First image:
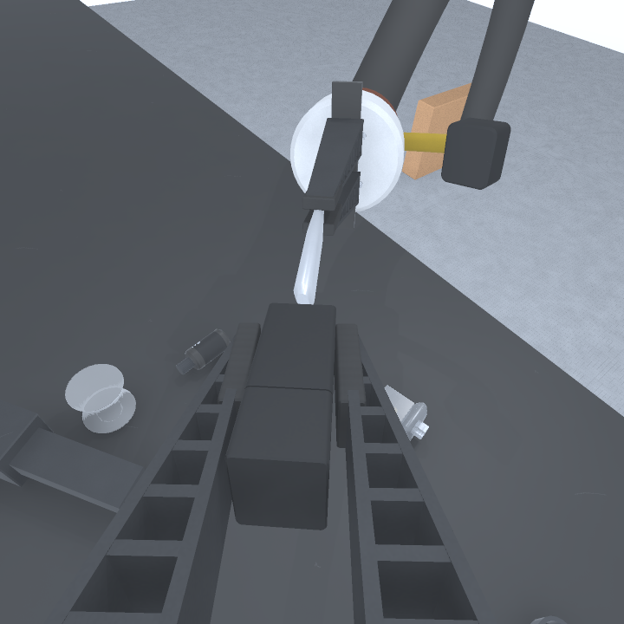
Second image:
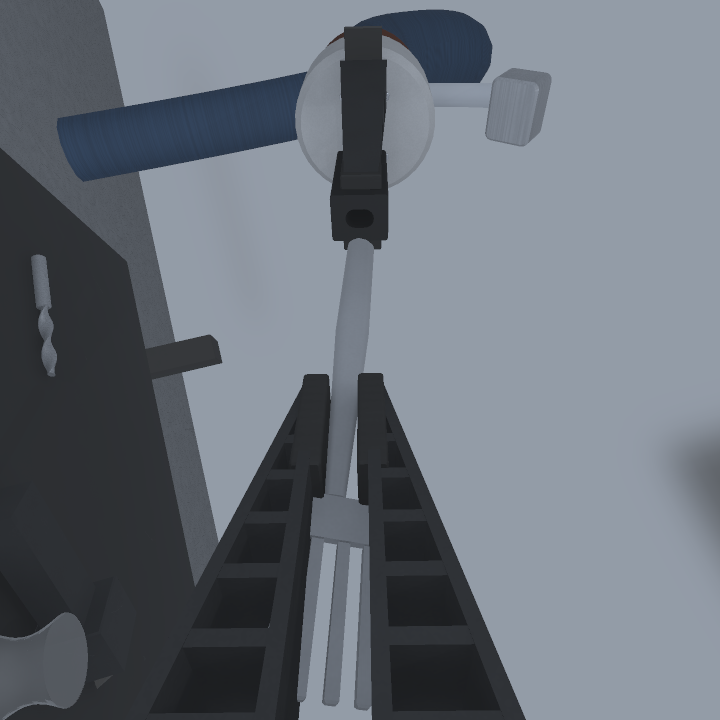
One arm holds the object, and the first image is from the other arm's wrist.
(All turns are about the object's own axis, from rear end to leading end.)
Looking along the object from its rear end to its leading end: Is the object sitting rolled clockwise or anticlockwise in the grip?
clockwise

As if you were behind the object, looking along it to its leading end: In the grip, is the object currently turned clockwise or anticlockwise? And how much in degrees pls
14° clockwise
